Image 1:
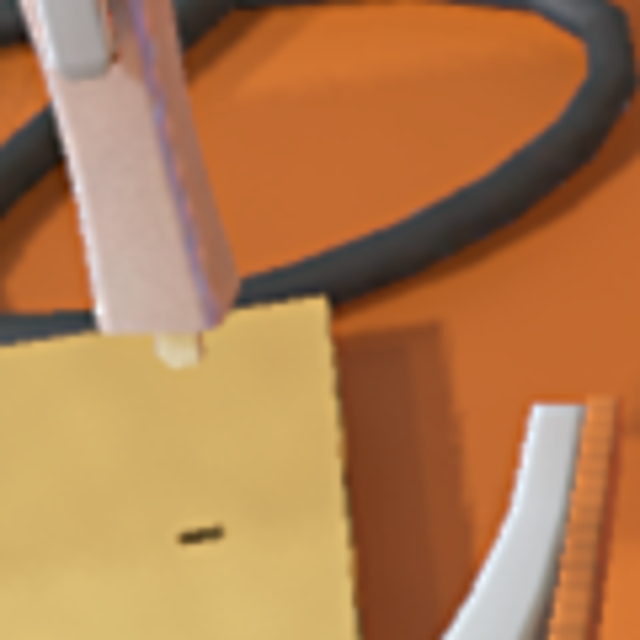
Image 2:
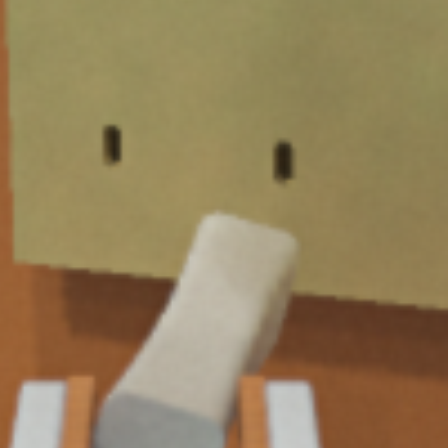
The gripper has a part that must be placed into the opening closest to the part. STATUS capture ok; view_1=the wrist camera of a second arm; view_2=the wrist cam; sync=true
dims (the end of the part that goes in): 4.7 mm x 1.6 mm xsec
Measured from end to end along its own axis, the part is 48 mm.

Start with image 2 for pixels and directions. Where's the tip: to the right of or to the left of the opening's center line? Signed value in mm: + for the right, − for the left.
+2
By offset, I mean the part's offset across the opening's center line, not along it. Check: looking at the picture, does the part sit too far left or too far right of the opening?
Too far right
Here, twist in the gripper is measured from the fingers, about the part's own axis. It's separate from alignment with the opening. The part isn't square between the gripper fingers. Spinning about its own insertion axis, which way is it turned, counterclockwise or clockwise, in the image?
clockwise
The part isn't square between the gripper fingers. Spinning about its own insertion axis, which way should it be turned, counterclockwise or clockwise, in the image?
counterclockwise
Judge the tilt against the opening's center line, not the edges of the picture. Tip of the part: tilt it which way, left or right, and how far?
6° to the right
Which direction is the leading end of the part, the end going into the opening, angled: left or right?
left
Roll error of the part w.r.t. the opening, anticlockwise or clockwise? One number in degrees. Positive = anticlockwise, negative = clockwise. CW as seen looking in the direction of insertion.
-14
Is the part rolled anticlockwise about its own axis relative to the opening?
No
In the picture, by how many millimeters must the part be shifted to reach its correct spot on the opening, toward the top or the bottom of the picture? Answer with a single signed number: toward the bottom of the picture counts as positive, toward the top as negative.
-2 mm
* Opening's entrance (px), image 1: (201, 535)
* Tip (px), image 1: (184, 363)
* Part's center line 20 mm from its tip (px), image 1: (144, 193)
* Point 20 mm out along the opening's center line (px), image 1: (166, 391)
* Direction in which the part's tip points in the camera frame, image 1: [0.08, 0.85, 0.52]
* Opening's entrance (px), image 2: (283, 163)
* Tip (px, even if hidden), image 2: (251, 255)
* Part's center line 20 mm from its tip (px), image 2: (214, 334)
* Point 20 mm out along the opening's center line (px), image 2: (233, 228)
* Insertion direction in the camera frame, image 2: [0.29, -0.31, 0.90]
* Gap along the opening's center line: 21 mm
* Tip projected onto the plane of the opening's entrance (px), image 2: (303, 183)
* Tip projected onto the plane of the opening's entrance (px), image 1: (221, 517)
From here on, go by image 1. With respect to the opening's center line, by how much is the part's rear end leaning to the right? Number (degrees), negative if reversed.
0
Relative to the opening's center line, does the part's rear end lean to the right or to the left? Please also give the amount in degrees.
0°
